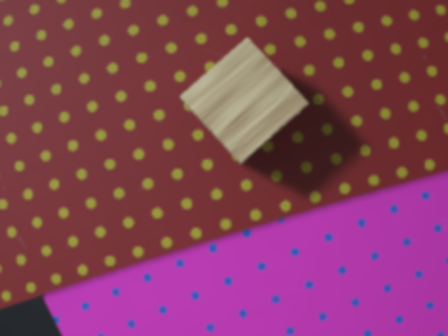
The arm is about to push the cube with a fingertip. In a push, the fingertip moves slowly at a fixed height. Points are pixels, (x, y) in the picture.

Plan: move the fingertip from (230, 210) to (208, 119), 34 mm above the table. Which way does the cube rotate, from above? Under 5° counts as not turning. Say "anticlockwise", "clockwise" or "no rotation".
clockwise
